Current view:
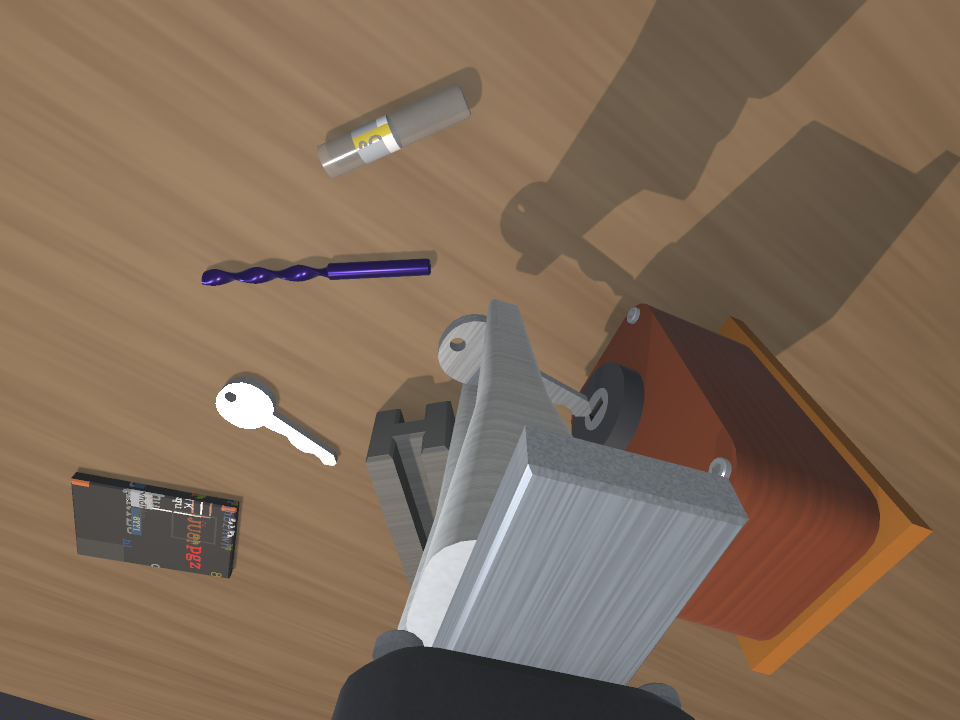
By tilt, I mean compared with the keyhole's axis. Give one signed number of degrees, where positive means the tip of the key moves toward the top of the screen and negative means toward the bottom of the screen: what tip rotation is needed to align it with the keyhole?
7.5
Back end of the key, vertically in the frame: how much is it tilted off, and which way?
7.5°, up
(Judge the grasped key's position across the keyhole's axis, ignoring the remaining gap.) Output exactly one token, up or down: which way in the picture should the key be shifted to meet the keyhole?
up
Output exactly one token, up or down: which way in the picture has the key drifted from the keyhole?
down
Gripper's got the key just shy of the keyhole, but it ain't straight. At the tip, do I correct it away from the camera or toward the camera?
Toward
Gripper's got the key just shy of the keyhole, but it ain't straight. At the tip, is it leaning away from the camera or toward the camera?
Away
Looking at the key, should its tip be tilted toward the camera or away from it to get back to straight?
toward
